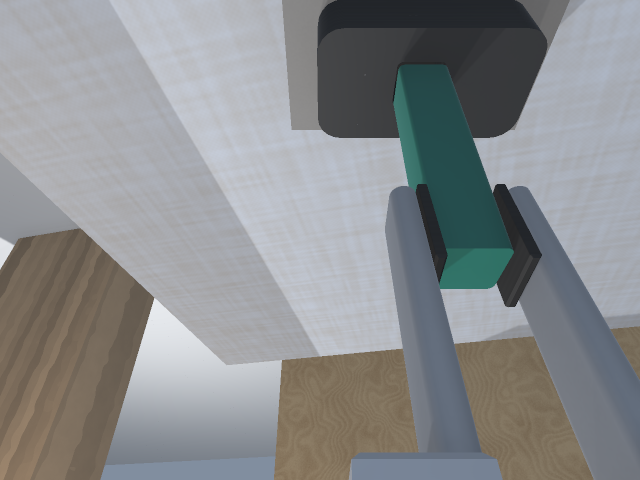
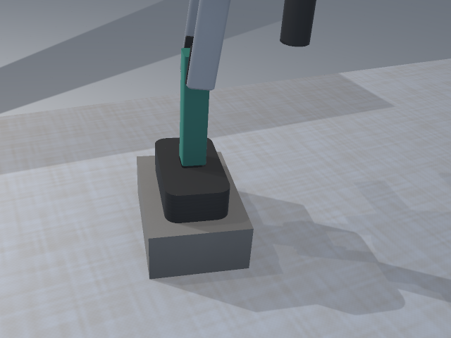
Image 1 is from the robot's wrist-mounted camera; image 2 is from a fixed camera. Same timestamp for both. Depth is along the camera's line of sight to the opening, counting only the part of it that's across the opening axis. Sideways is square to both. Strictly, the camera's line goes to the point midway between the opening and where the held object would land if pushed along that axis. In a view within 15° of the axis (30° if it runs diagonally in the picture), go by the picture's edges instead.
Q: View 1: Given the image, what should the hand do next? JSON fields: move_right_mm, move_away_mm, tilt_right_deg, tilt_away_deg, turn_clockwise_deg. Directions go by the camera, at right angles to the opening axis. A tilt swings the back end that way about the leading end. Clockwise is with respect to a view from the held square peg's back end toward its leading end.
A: {"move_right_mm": -0.1, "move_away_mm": 0.0, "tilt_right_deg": 0, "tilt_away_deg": 0, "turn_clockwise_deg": 0}
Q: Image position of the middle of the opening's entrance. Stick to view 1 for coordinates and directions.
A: (418, 84)
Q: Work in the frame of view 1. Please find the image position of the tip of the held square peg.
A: (419, 87)
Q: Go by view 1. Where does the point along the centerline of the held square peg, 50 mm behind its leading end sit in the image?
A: (451, 208)
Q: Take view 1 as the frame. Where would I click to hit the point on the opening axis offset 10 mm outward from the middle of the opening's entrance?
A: (423, 103)
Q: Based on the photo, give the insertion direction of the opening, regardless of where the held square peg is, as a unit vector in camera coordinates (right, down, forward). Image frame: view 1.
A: [0.00, -0.77, 0.64]
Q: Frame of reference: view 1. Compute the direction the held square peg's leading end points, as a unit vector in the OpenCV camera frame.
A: [0.00, -0.77, 0.64]
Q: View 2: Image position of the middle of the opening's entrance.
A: (192, 161)
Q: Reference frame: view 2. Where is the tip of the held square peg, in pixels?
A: (192, 159)
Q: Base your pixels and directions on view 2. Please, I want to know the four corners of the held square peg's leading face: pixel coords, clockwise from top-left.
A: (178, 154), (202, 152), (206, 164), (182, 166)
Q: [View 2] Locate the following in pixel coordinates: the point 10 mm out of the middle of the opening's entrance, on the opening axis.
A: (192, 146)
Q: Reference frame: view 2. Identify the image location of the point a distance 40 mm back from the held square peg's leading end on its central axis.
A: (194, 98)
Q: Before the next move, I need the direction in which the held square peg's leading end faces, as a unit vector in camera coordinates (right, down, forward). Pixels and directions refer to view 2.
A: [-0.06, 0.85, 0.53]
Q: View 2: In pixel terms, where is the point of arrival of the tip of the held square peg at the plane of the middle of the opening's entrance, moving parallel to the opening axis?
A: (192, 161)
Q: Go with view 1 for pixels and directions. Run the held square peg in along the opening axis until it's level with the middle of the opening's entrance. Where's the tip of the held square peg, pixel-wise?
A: (418, 84)
